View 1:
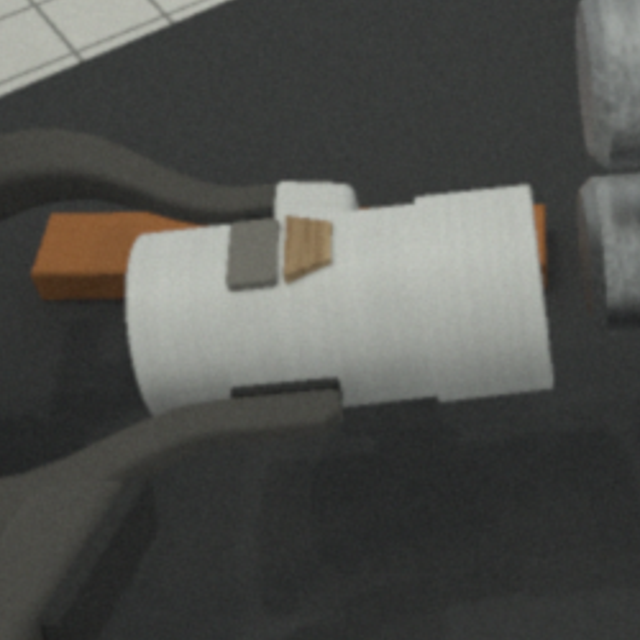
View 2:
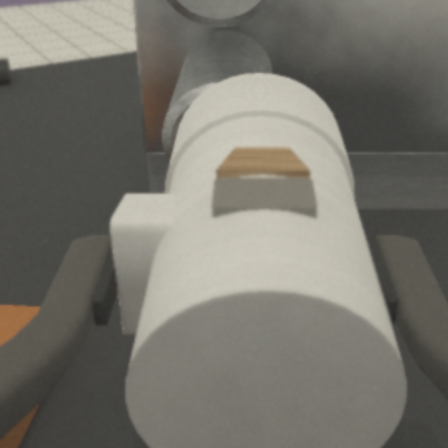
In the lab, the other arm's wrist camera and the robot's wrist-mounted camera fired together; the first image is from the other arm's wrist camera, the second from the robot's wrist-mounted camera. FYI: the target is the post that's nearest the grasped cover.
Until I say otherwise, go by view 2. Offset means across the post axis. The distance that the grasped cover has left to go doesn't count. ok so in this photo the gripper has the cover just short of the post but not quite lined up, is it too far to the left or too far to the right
too far to the right

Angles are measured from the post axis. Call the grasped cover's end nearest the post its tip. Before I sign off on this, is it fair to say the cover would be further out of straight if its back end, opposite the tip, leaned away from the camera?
Yes

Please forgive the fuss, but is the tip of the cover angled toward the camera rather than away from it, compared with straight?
Yes

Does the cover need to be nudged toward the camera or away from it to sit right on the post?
Away from it
